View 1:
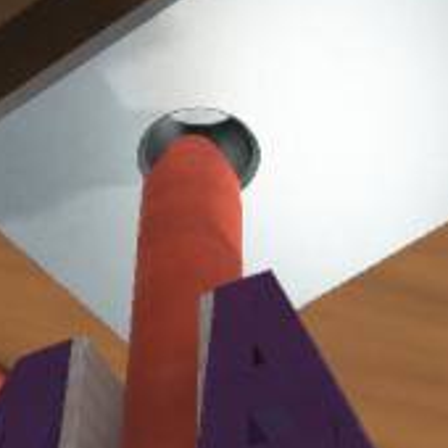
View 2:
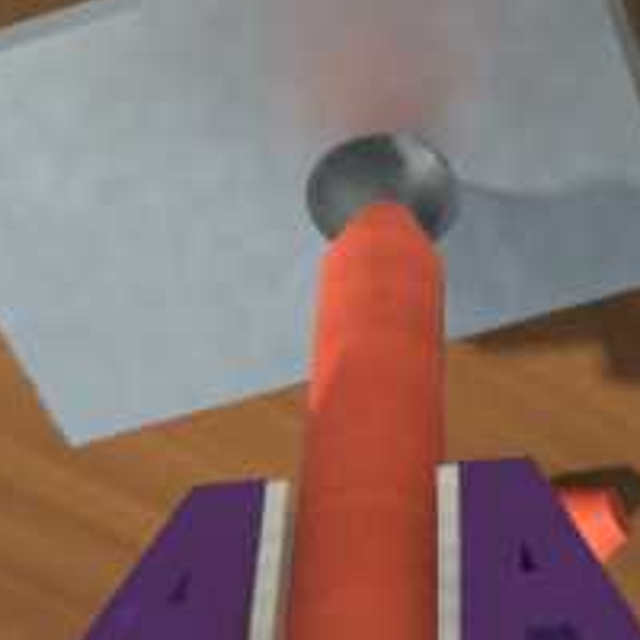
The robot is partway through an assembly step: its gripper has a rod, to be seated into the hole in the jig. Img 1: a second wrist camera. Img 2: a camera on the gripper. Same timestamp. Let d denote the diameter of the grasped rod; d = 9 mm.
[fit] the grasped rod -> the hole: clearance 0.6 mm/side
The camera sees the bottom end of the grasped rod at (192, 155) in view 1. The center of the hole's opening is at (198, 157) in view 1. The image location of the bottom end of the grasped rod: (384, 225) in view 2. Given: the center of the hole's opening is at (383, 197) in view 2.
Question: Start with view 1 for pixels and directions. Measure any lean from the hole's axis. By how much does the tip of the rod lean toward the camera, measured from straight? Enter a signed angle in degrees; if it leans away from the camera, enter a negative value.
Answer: -2°

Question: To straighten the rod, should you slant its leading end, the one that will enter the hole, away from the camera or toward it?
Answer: toward

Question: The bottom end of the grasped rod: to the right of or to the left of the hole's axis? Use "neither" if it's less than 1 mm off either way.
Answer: neither

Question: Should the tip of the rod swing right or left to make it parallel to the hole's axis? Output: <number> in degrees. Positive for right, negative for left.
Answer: 0

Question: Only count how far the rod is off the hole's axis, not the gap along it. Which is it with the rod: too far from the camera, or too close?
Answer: Too close to the camera, 1.4 mm.

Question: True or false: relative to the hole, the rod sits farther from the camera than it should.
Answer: False

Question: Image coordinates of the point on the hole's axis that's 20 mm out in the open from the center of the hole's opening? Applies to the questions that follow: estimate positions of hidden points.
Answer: (195, 322)

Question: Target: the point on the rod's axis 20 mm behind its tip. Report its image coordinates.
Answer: (187, 317)

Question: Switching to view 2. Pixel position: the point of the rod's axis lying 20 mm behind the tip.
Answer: (374, 431)

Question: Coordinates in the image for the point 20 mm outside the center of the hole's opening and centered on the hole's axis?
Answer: (376, 390)

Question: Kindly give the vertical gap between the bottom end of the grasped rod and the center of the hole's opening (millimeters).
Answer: 1.4

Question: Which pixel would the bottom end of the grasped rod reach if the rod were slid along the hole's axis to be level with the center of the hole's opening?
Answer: (384, 213)

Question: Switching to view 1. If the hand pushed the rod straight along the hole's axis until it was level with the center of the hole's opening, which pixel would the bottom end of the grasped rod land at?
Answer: (192, 145)
